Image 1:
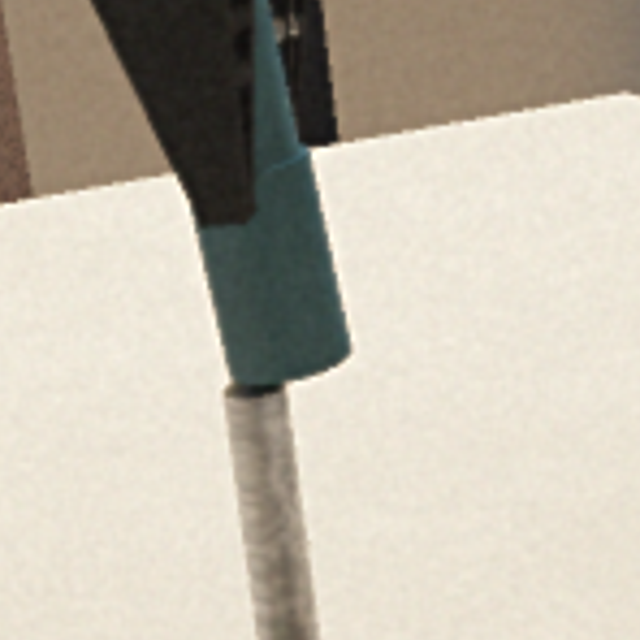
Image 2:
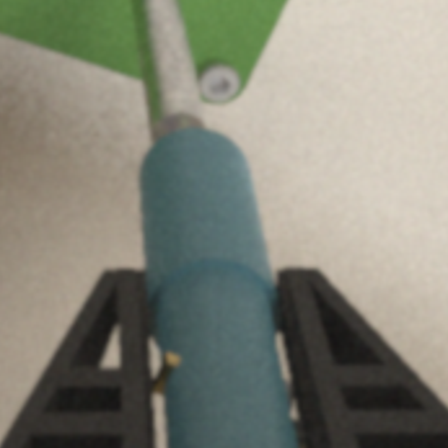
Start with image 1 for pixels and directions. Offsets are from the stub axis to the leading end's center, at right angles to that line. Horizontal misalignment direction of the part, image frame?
right
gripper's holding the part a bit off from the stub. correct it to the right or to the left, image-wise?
to the left
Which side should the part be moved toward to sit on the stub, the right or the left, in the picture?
left
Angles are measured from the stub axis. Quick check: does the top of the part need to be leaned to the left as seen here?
No.
